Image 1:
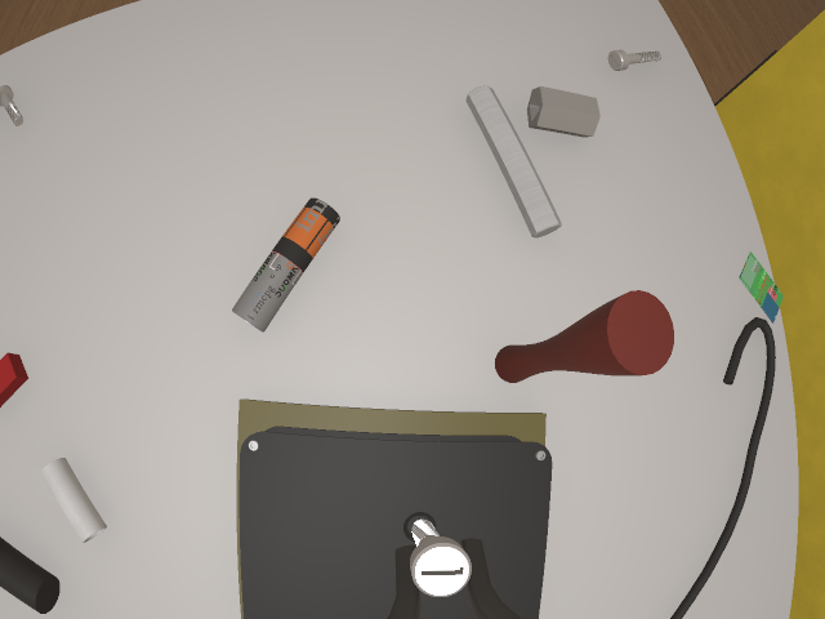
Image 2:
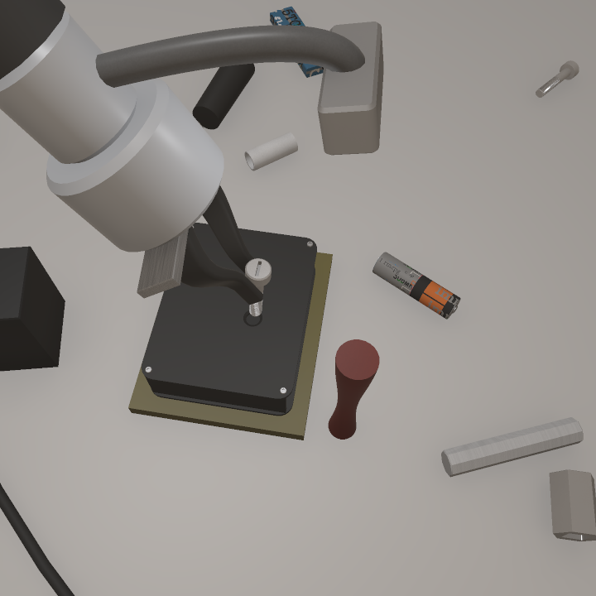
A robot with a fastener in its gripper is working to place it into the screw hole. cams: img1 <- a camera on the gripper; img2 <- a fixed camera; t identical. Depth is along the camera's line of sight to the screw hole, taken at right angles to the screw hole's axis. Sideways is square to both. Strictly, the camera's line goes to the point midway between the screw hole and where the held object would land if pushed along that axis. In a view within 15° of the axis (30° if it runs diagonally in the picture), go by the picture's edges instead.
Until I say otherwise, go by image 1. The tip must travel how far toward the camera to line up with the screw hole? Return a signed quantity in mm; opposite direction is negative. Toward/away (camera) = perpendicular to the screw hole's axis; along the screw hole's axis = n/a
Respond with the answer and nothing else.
-2.0
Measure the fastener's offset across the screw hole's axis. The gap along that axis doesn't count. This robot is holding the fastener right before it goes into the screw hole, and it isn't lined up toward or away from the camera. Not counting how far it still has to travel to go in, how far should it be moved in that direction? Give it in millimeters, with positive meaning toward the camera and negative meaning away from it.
-2.0 mm
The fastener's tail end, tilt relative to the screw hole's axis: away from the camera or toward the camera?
toward
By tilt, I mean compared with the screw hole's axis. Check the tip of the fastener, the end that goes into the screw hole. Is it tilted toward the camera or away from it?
Away from it
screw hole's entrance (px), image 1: (419, 527)
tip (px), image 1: (422, 529)
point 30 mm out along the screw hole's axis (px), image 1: (431, 554)
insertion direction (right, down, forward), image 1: [-0.13, 0.18, 0.97]
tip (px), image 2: (255, 311)
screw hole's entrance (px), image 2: (252, 317)
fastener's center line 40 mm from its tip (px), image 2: (257, 277)
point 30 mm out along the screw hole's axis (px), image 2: (250, 295)
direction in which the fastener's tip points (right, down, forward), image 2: [-0.09, 0.51, 0.86]
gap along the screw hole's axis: 9.1 mm
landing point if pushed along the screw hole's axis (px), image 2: (256, 318)
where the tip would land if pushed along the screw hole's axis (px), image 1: (419, 522)
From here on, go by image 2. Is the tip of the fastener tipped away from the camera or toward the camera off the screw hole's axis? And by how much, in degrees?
toward, 1 degree
